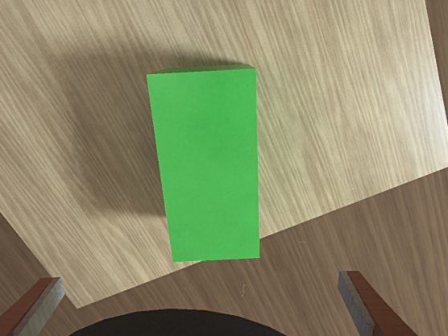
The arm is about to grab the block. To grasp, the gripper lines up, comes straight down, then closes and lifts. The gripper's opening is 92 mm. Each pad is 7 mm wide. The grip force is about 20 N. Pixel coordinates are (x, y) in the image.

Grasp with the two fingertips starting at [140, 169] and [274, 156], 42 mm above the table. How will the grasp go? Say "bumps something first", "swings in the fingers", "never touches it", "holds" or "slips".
holds
